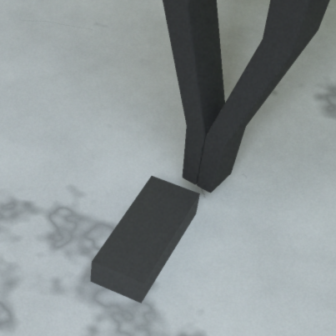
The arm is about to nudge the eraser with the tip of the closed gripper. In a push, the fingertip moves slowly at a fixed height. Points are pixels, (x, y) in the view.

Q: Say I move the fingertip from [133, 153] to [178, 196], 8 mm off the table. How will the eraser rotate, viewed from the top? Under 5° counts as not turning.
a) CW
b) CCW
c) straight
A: a
